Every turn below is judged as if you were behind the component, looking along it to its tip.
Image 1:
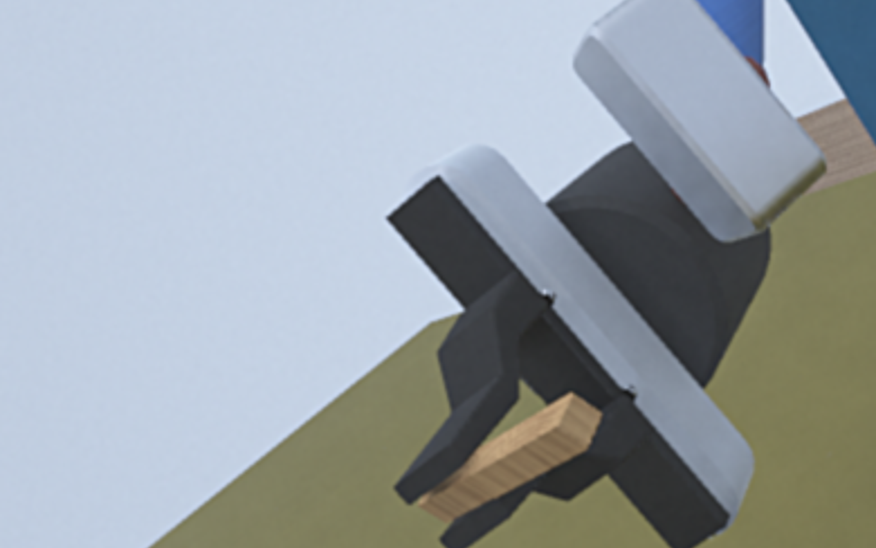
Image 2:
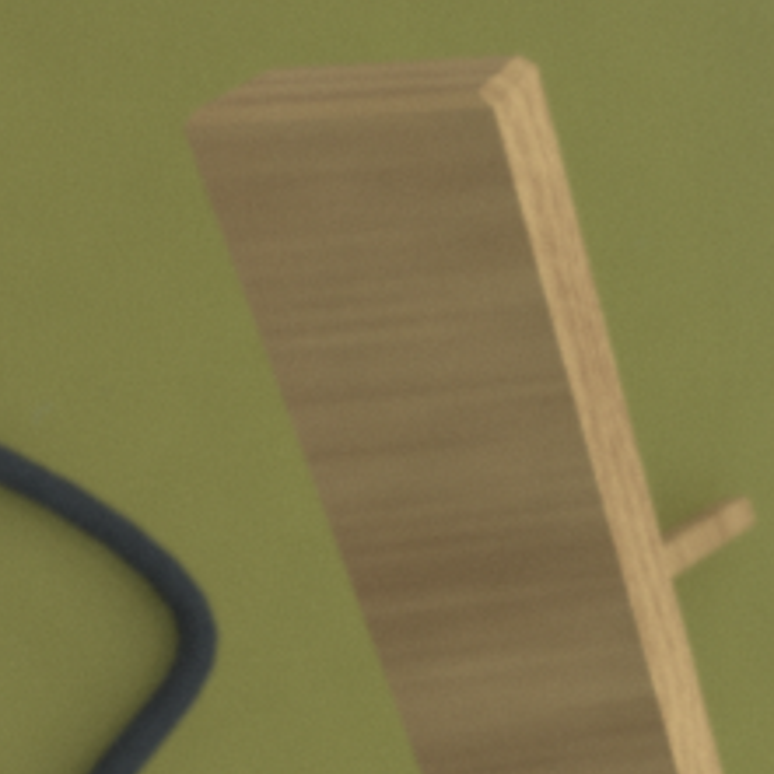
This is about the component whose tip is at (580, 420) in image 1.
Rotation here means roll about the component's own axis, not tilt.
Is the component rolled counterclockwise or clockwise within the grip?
Clockwise
